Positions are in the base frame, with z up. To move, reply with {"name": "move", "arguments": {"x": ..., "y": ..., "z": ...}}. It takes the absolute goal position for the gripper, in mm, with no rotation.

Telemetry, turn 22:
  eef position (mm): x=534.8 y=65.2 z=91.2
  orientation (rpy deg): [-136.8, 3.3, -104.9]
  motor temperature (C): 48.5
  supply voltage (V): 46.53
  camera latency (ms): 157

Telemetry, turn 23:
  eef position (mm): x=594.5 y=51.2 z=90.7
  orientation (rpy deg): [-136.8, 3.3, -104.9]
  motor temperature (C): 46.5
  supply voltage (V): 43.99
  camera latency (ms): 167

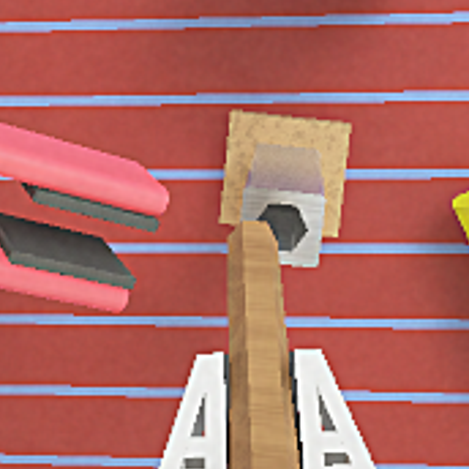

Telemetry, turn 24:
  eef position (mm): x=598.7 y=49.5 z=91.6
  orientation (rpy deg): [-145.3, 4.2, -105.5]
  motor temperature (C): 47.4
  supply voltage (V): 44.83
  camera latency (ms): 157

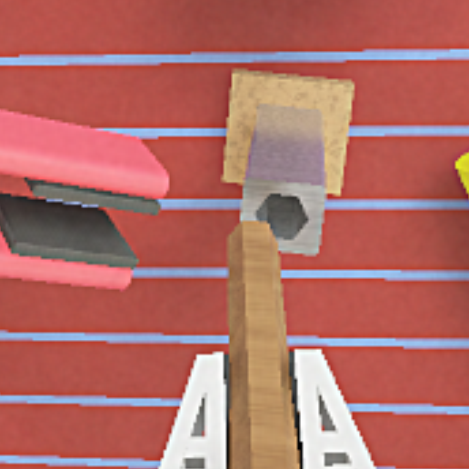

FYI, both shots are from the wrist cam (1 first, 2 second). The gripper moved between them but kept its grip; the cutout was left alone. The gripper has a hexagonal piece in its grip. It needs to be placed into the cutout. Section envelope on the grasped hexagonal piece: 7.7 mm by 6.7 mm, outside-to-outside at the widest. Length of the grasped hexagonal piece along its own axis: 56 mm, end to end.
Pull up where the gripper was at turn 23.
x=594.5 y=51.2 z=90.7

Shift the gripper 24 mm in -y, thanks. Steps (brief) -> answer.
Now at x=598.7 y=49.5 z=91.6
Move by x=0.0 y=-24.0 z=0.0
x: 598.7 + 0.0 = 598.7
y: 49.5 - 24.0 = 25.5
z: 91.6 + 0.0 = 91.6
=> {"name": "move", "arguments": {"x": 598.7, "y": 25.5, "z": 91.6}}
